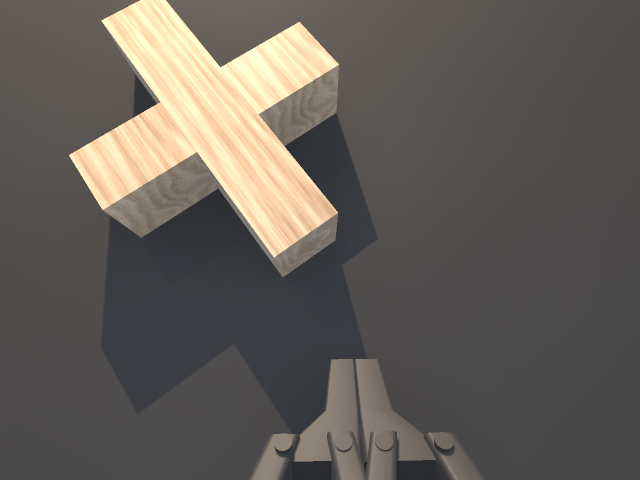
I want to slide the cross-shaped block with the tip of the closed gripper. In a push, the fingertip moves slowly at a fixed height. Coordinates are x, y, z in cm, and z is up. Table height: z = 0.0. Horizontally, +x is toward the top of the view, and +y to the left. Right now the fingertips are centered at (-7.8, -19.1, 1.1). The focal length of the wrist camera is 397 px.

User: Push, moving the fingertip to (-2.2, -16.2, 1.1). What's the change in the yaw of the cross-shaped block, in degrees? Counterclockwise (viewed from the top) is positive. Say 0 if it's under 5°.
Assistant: 0
